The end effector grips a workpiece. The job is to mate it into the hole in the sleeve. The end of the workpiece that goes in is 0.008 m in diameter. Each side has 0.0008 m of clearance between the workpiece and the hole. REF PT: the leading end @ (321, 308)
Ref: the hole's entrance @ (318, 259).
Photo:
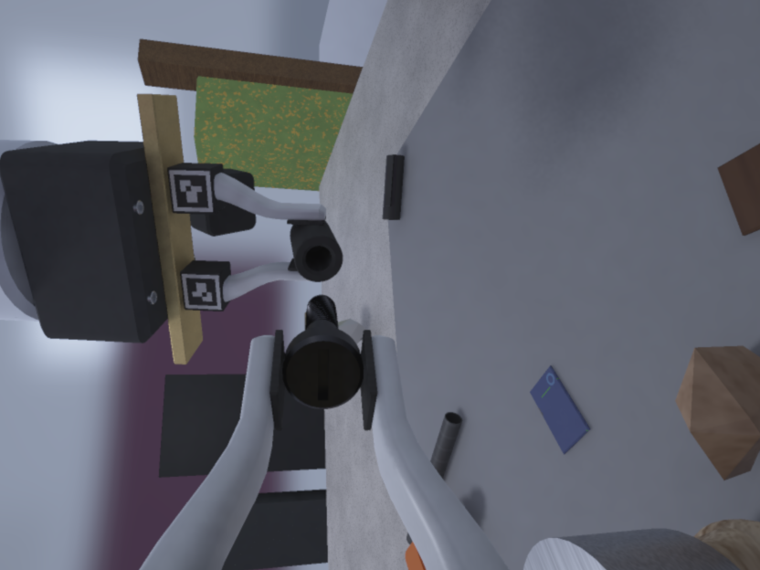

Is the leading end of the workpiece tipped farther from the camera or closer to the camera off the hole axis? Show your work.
Leading end at (321, 308)
30 mm back along its center line: (322, 354)
If it were straight, that would be at (338, 369)
The difference has a component of 17.3 px closer to the camera
At about 4.16 px/mm, that's 17.3 / 4.16 = 4.2 mm
Its back end leans asin(4.2 / 30) = 8° that way, so its leading end points farther from the camera
Answer: Farther
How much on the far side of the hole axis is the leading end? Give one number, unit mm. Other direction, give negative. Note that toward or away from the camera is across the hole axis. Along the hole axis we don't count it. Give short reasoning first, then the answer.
Leading end at (321, 308), hole at (318, 259)
Gap along the axis ≈ 41.7 mm
Pushed straight in, it lands at (307, 258)
Its miss has a component of 4.6 px closer to the camera
Scale that way ≈ 2.67 px/mm
Offset = 4.6 / 2.67 = 1.7 mm
Answer: -1.7
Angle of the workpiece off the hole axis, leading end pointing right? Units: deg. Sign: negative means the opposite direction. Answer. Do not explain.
4
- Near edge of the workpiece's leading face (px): (317, 294)
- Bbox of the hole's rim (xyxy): [305, 246, 332, 272]
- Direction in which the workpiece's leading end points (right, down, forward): [-0.02, -0.29, 0.96]
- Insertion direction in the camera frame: [-0.13, -0.39, 0.91]
